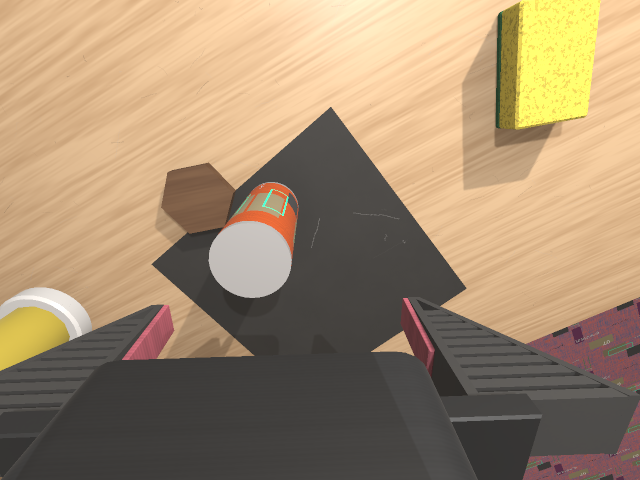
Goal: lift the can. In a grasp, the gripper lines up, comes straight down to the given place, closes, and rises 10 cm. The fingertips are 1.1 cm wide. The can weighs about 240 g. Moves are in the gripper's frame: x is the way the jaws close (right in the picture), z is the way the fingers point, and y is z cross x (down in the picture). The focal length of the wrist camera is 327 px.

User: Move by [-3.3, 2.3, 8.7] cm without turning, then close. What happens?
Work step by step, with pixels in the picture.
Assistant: Open fingertips: [180, 269] and [310, 266]
Their height above the table: 14.1 cm
Way in: clear.
Between the pads: nothing. They close 0.7 cm short of it.
Answer: The fingers miss it, and close on air.

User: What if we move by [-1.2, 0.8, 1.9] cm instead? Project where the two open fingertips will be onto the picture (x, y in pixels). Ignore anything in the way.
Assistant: [165, 307] and [360, 302]

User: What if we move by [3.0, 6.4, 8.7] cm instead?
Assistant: [285, 322] and [405, 318]

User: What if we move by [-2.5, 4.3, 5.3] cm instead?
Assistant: [179, 330] and [326, 325]
